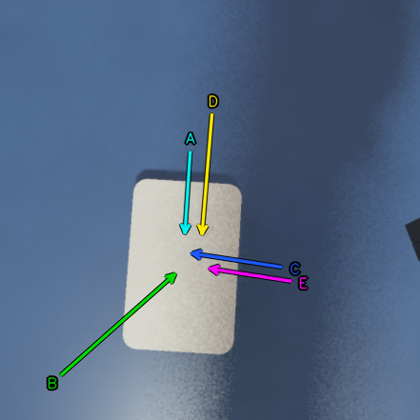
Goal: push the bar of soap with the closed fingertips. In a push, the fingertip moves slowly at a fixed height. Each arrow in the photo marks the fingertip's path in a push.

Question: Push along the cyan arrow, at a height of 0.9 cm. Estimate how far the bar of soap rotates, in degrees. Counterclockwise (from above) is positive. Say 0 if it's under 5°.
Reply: 0
